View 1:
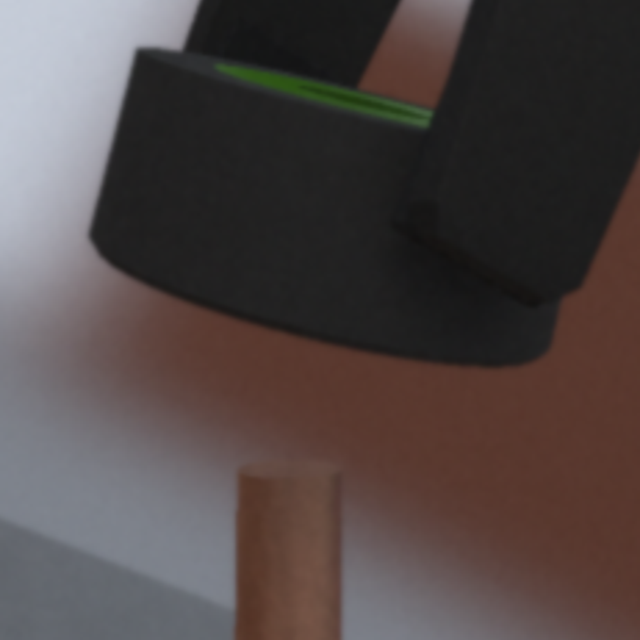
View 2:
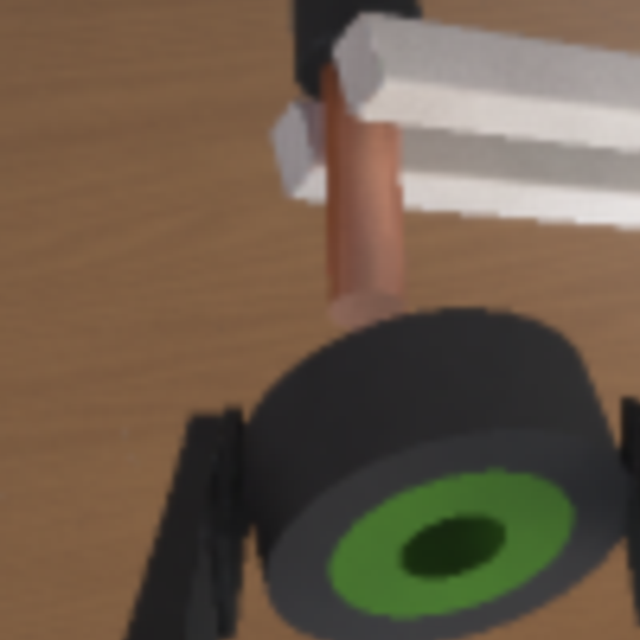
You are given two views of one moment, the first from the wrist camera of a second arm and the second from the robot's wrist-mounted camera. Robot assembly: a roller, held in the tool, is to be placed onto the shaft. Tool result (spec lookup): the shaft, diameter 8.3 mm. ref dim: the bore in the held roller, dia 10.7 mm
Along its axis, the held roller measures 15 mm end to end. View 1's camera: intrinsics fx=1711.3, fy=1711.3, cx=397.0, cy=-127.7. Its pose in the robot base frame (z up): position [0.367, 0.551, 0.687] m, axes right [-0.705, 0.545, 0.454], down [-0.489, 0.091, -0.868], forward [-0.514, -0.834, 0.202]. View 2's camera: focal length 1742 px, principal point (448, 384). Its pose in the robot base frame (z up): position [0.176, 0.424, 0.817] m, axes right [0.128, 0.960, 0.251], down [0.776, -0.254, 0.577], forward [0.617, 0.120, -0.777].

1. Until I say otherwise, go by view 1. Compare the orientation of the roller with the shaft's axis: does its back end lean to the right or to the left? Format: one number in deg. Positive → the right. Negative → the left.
14

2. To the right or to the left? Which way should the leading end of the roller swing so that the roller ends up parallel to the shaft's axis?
Right

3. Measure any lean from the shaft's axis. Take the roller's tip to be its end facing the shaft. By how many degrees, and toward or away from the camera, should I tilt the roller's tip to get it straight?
6 degrees, toward the camera.

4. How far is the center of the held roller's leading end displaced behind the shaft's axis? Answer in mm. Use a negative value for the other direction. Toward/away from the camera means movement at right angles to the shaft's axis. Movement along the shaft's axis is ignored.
-3.6

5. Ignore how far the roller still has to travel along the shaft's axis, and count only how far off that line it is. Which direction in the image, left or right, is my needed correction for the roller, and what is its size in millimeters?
Left, 2.1 mm

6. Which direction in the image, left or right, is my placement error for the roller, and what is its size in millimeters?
Right, 2.1 mm
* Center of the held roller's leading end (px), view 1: (317, 295)
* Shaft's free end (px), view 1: (289, 468)
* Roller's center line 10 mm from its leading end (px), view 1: (348, 168)
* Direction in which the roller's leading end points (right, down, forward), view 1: [-0.24, 0.97, -0.08]
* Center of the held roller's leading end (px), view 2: (414, 423)
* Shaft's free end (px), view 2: (368, 311)
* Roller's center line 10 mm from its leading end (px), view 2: (439, 503)
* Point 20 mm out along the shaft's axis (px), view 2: (375, 485)
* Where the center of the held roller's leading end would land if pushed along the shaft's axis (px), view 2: (408, 309)
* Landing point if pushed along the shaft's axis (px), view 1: (316, 477)
